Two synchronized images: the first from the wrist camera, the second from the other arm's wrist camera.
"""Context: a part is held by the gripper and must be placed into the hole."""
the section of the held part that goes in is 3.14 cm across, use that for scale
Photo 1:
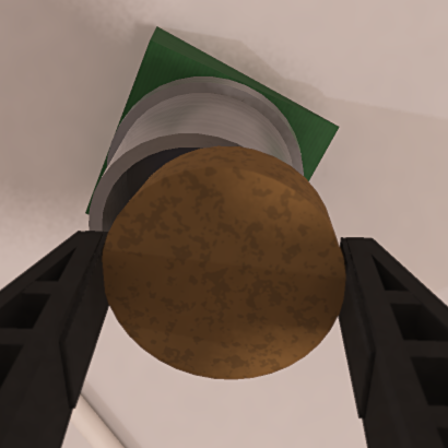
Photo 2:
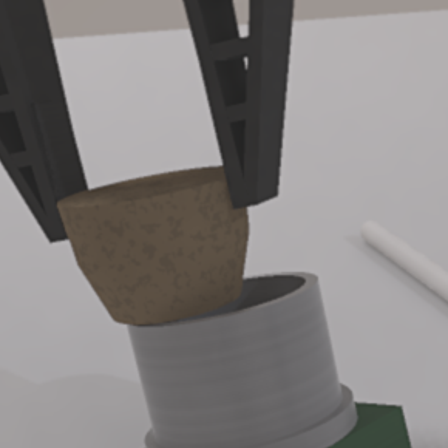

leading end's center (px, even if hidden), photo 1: (234, 214)
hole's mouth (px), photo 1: (193, 234)
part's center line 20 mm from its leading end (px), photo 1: (223, 274)
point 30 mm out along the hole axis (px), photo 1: (170, 342)
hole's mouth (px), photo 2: (222, 297)
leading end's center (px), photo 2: (177, 304)
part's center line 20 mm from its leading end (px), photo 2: (153, 197)
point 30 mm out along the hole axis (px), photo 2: (185, 136)
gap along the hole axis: 1 mm
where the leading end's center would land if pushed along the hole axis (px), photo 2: (178, 308)
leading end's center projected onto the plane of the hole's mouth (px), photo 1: (234, 212)
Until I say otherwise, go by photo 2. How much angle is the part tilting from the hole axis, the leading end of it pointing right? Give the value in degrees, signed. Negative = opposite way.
-1
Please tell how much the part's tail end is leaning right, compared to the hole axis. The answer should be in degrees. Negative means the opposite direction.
1
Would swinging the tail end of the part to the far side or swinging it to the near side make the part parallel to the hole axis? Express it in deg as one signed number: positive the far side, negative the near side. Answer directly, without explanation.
3
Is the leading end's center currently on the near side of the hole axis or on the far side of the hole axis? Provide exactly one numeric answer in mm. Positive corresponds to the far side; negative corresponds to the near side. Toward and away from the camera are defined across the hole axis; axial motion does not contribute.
-1
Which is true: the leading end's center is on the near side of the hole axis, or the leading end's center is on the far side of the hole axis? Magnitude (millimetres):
near side, 1 mm
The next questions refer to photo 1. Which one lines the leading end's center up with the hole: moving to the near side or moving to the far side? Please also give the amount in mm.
far side, 5 mm
